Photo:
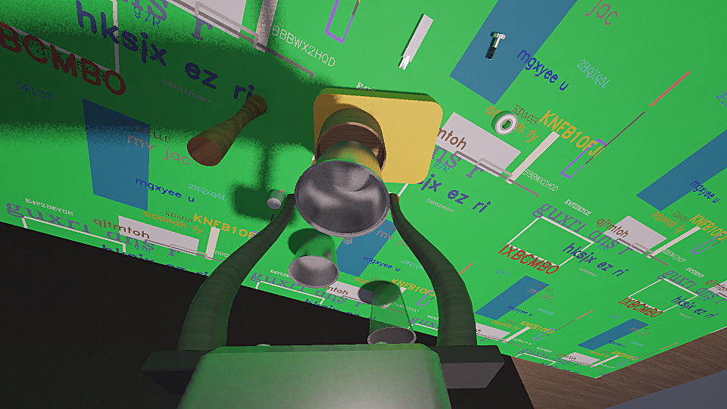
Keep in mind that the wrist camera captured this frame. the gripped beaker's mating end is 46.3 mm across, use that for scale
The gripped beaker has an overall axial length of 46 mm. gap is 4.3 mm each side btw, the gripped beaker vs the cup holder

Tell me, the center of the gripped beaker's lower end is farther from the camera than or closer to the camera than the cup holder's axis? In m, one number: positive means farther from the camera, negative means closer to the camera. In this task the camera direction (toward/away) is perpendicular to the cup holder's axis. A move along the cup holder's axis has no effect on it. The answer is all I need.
0.004

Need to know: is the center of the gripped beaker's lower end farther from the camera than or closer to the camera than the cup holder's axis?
farther

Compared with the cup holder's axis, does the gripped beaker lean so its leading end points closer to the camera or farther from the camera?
closer

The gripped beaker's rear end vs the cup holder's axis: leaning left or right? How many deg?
left, 5.0 deg

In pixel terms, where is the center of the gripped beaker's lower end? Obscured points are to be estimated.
(349, 168)

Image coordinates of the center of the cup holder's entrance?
(350, 157)

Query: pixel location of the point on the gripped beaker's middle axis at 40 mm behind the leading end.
(343, 197)

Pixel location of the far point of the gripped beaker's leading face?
(348, 191)

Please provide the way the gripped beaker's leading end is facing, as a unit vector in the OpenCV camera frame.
[0.07, -0.61, 0.79]

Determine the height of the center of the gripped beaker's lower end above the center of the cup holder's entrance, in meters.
0.011 m

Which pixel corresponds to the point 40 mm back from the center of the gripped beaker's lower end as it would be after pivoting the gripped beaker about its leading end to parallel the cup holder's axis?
(348, 196)

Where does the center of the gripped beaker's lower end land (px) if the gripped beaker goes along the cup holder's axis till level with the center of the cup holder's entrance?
(350, 161)

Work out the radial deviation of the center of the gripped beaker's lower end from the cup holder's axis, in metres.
0.004 m
